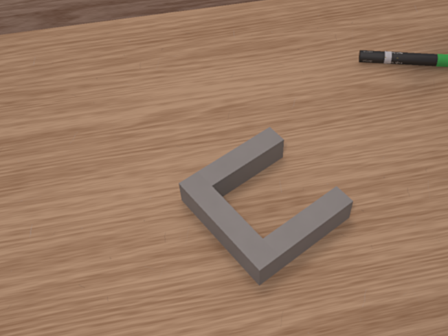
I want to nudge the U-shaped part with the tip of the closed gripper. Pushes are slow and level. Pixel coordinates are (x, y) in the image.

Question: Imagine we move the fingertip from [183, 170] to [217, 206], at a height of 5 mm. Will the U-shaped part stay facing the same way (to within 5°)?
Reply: No.
